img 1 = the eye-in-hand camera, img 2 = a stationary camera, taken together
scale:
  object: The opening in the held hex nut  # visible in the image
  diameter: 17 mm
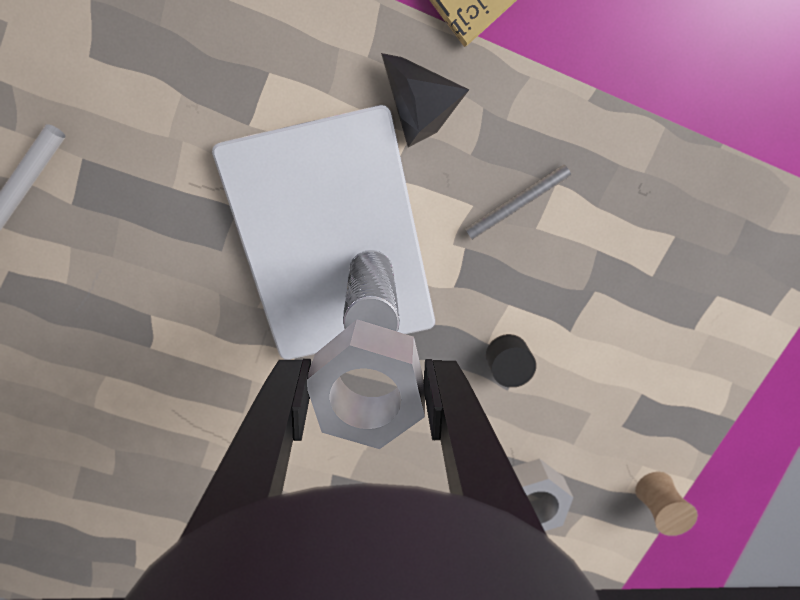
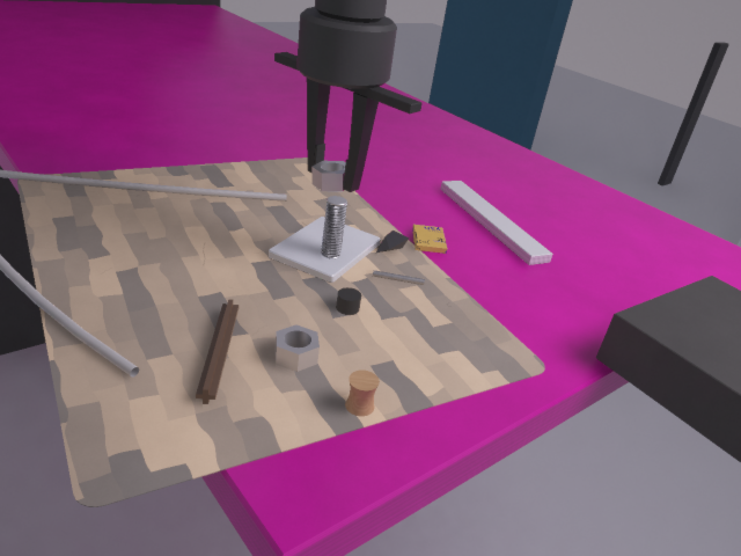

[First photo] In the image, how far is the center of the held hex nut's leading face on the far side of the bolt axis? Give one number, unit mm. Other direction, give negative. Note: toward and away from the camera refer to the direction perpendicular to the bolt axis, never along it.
6.9
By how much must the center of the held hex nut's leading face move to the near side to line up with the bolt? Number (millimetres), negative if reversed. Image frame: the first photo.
6.9
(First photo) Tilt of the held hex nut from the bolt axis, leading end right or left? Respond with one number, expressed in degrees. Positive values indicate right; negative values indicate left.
6
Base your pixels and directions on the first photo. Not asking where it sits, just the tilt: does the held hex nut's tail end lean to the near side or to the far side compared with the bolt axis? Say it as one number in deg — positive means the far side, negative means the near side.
3
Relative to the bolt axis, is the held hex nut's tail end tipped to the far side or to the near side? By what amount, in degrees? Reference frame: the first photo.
Far side, 3°
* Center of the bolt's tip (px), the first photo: (371, 323)
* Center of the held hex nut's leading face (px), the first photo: (370, 369)
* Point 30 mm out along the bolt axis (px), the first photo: (371, 376)
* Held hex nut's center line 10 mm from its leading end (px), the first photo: (366, 391)
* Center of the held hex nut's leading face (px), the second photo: (332, 184)
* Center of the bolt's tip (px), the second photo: (337, 200)
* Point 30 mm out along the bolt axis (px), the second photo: (341, 162)
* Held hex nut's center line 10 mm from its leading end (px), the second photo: (332, 171)
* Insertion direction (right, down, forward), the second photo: [-0.14, 0.84, 0.52]
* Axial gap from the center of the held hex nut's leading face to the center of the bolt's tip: 13.9 mm
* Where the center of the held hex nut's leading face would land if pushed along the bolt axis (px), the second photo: (330, 202)
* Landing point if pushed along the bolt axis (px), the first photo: (371, 345)
